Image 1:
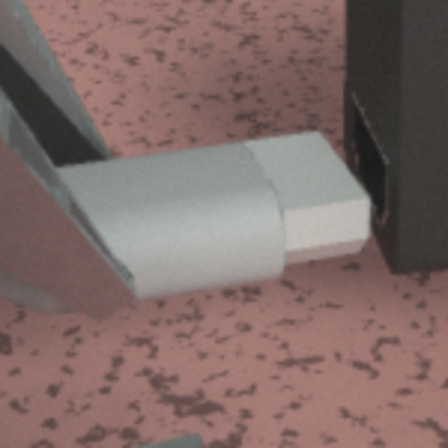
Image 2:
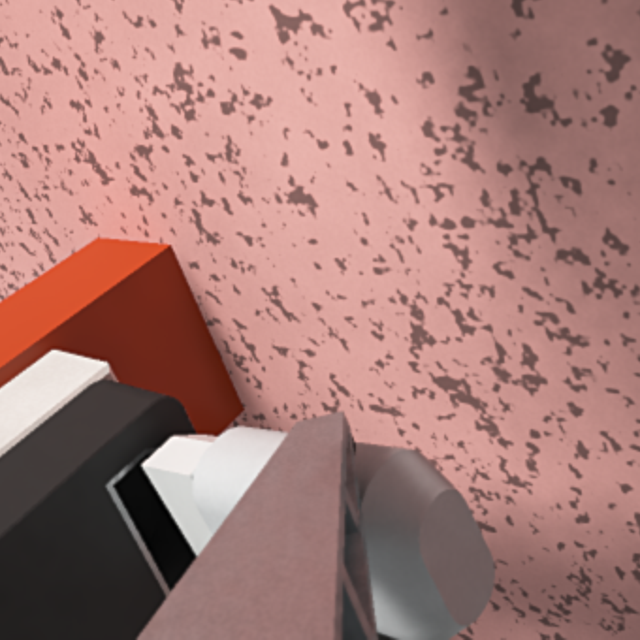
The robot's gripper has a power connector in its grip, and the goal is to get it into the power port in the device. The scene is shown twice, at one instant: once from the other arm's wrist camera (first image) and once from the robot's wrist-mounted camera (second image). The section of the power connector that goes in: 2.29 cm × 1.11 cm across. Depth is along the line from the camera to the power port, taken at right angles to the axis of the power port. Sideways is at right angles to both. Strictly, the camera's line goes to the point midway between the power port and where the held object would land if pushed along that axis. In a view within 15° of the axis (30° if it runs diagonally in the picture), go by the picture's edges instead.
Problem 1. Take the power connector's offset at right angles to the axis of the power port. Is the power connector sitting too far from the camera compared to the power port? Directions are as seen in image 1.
Yes
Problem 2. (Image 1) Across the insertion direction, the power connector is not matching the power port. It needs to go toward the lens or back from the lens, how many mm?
Toward the lens, 1 mm.
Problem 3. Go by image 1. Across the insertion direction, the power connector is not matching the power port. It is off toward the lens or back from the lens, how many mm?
Back from the lens, 1 mm.
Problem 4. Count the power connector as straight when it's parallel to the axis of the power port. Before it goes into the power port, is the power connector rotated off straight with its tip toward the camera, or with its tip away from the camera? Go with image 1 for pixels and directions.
It's rotated with its tip away from the camera.
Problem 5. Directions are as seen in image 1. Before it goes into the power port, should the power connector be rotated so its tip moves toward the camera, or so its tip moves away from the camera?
It should be rotated so its tip moves toward the camera.
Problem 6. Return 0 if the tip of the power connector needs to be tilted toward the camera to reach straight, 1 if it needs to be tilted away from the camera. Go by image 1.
0
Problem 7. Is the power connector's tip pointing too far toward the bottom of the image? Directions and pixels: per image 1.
No
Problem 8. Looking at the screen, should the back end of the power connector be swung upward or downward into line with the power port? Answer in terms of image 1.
upward
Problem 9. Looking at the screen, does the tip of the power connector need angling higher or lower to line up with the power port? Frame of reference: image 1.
Lower
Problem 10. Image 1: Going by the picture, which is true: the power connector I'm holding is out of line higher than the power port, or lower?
lower
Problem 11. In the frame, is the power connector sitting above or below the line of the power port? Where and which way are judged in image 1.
Below
